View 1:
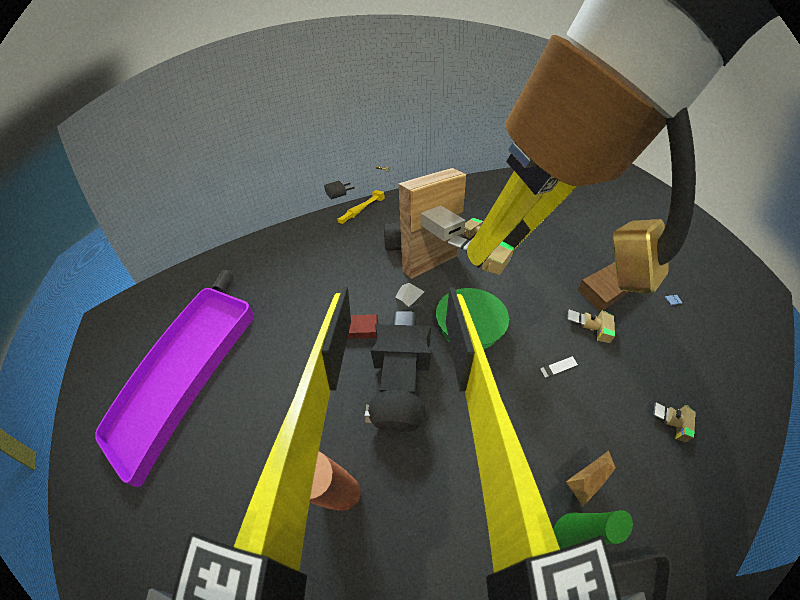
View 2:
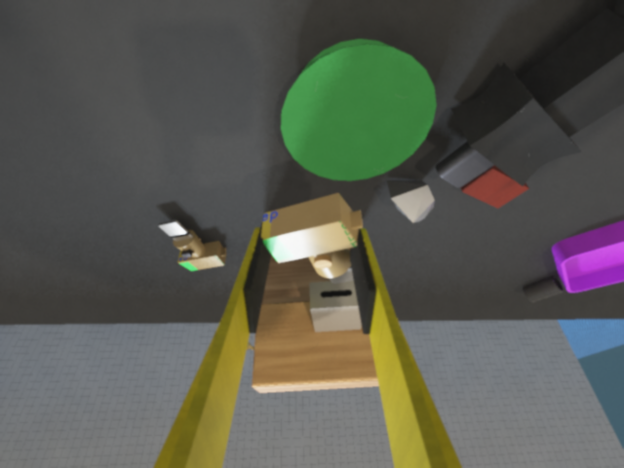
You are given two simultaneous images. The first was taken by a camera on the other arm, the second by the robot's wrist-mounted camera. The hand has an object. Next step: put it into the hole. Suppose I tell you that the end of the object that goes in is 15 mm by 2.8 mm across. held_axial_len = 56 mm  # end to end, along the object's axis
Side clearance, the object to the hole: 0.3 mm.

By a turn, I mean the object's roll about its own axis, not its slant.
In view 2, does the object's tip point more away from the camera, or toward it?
away
